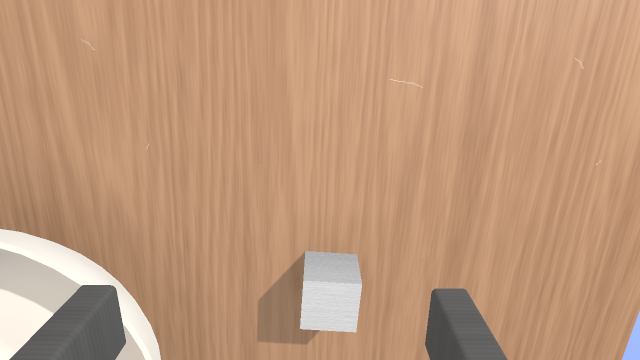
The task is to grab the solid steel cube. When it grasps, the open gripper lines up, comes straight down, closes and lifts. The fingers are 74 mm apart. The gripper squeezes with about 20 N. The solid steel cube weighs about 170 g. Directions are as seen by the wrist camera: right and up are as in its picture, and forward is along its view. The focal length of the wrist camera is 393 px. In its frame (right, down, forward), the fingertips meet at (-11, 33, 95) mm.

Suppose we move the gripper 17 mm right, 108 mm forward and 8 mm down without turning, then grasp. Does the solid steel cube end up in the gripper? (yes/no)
yes

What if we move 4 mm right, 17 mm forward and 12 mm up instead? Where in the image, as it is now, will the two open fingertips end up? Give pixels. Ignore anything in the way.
(166, 252) and (424, 254)

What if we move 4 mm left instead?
(107, 315) and (412, 317)

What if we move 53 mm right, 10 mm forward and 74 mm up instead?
(341, 26) and (616, 30)
